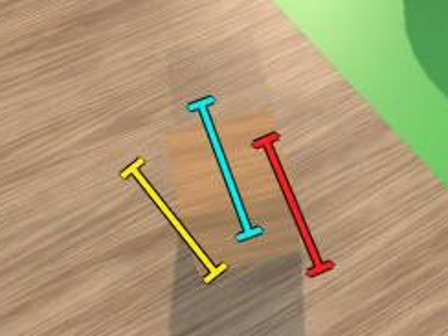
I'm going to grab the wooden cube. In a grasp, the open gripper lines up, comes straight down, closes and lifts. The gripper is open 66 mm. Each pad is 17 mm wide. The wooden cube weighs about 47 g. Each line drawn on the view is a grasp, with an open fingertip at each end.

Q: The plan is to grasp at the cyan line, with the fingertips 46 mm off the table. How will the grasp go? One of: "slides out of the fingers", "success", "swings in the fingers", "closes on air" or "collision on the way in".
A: closes on air
